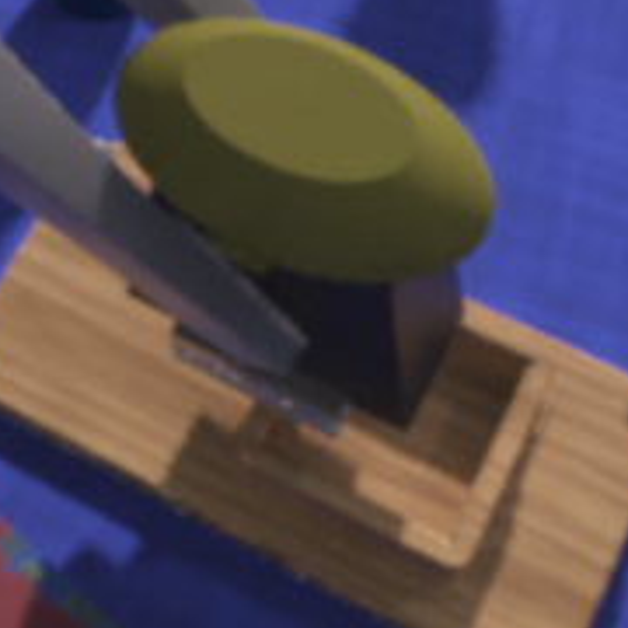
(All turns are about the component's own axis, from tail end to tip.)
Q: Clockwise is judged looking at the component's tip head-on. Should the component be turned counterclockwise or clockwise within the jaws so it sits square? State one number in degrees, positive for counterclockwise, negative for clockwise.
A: 0
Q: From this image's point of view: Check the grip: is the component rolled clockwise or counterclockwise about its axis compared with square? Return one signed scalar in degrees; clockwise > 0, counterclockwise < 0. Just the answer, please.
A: 0
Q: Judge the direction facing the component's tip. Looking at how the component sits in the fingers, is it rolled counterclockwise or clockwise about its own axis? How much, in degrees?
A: 0°
